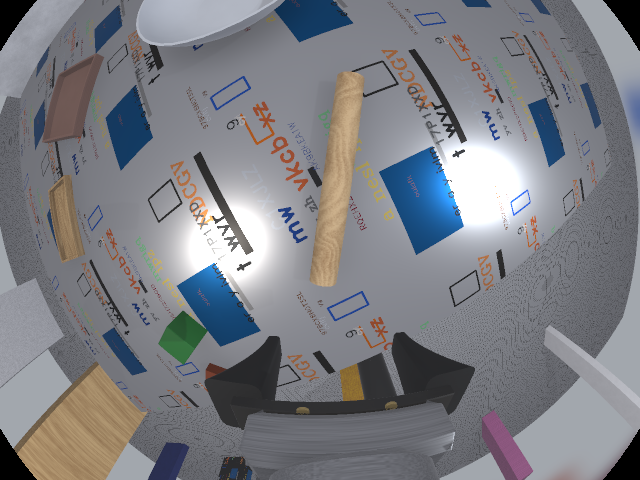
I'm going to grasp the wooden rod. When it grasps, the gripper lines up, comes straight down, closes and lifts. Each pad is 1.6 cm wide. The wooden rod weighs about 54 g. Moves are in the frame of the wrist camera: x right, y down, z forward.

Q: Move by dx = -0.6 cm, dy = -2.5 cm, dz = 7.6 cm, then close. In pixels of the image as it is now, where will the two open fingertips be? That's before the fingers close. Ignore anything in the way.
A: [287, 282] and [362, 281]

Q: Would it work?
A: No.
